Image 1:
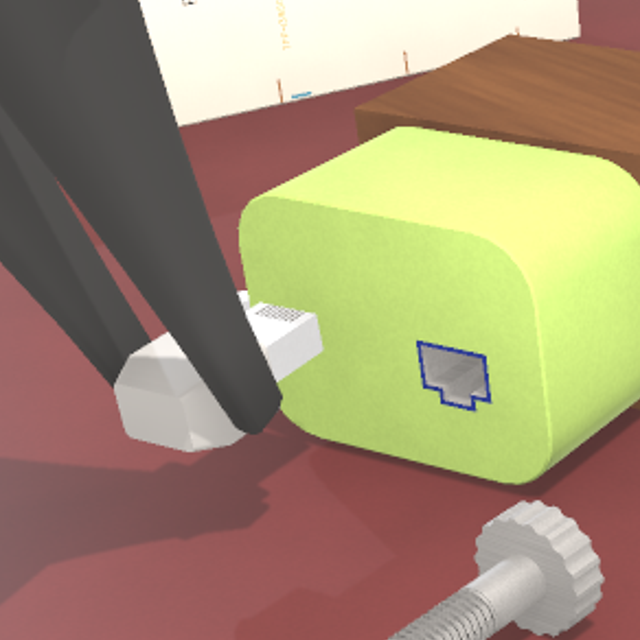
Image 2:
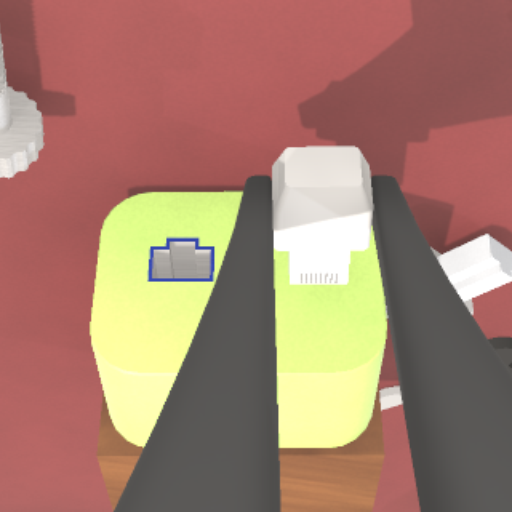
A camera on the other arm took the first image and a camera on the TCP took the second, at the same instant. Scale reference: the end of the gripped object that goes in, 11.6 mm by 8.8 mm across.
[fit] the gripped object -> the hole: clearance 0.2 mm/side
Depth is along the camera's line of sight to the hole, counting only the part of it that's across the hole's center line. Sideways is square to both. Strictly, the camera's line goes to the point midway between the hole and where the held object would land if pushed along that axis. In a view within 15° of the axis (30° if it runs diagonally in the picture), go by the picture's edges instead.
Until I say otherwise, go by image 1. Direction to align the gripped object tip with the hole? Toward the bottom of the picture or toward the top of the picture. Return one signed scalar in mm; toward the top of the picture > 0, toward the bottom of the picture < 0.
-19.8
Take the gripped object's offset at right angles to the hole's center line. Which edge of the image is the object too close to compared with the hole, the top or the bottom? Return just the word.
top
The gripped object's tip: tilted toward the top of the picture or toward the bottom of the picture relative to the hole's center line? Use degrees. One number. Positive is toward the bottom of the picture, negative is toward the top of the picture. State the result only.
-2
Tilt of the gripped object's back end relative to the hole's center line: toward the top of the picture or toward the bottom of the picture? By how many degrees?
down, 2°
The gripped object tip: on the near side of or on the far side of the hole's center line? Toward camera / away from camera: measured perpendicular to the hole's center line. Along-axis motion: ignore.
far side
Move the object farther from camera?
No
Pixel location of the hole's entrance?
x=453, y=371
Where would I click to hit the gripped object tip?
x=292, y=325
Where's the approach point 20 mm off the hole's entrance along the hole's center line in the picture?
x=374, y=424
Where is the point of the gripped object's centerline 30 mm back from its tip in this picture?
x=165, y=410
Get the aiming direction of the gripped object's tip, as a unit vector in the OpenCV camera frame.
[0.45, -0.49, 0.74]
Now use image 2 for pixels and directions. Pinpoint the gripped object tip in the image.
x=317, y=270
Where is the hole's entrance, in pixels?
x=181, y=264
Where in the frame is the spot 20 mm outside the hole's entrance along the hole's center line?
x=175, y=207
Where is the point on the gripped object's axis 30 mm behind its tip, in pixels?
x=322, y=175
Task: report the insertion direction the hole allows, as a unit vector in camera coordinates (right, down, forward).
[0.00, 0.63, 0.77]
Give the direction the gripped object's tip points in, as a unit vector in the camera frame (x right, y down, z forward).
[0.02, 0.67, 0.75]
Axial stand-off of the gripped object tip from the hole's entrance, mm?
4.8 mm
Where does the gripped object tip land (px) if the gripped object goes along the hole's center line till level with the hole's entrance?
x=316, y=283
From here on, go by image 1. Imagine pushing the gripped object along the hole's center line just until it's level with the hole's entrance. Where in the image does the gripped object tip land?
x=311, y=314
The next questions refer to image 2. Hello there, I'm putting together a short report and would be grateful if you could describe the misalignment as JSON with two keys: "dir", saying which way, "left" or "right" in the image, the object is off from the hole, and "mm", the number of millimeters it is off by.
{"dir": "right", "mm": 28.0}
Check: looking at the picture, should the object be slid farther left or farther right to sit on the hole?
Farther left
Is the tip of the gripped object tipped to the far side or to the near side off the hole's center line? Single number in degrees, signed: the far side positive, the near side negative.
-3
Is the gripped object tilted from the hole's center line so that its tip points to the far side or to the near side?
near side
